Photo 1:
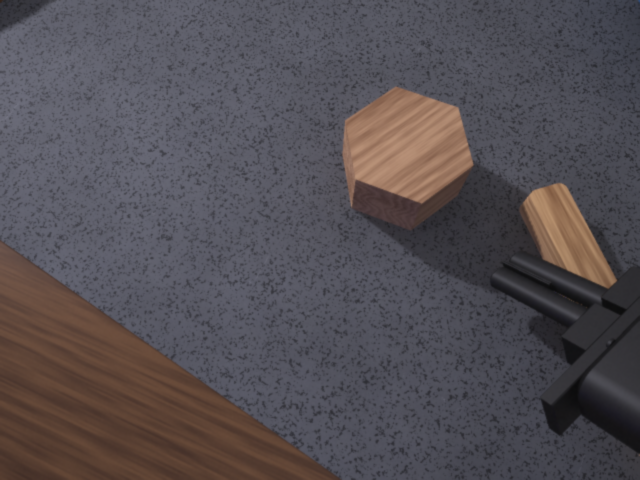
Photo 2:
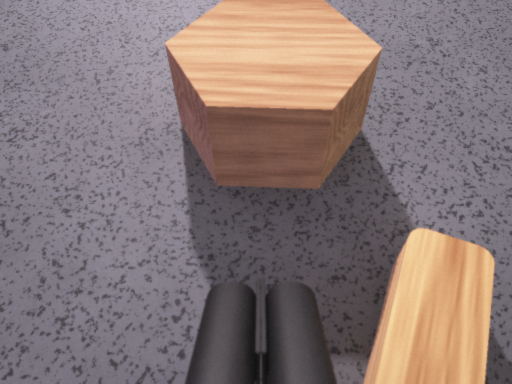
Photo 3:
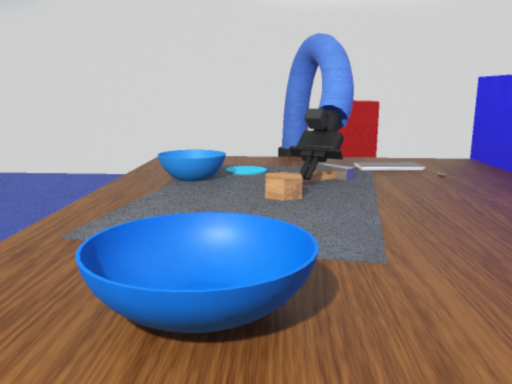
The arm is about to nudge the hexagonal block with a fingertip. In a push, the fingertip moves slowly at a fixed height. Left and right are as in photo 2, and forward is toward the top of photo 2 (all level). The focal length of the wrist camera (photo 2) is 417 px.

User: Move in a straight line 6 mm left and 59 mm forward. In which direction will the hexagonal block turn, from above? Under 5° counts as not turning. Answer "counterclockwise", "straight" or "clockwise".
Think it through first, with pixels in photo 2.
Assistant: The push goes from (260, 296) to (241, 128).
In photo 2, it goes mostly up.
The center of mass is at (271, 89).
The push's line passes left of the center of mass.
Pushing up, left of the center of mass, turns it clockwise.
Answer: clockwise

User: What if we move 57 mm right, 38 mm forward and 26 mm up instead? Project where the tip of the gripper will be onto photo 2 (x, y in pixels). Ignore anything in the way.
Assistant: (488, 107)

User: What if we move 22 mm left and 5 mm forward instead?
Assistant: (173, 279)
